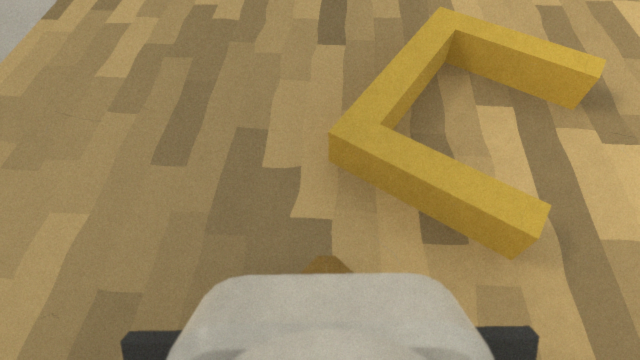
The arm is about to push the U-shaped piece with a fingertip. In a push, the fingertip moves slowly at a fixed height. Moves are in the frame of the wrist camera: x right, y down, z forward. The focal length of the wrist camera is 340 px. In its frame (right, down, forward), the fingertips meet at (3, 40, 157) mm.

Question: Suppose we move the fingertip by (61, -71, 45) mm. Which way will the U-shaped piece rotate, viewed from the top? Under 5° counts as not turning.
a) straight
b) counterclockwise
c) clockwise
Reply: a
